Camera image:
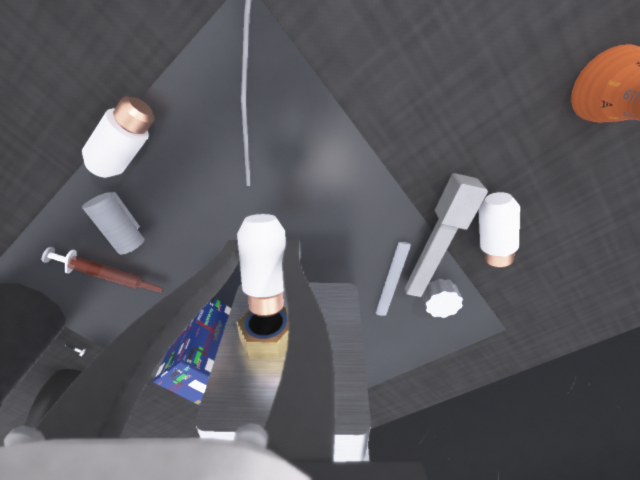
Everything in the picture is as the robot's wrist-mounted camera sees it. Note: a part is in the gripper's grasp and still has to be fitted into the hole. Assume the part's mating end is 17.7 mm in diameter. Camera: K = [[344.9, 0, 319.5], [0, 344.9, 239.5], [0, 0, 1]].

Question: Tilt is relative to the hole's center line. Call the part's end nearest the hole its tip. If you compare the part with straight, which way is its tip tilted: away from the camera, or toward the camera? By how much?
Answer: Toward the camera, 14 degrees
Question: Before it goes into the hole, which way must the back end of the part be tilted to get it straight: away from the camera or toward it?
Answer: The back end must be tilted 14° toward the camera.
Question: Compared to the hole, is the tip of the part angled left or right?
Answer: Left.
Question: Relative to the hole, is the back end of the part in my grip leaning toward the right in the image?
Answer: Yes
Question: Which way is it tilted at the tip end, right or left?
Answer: left
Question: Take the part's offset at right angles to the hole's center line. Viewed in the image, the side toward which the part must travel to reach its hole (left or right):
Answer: Left
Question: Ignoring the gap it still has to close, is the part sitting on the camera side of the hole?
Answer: No
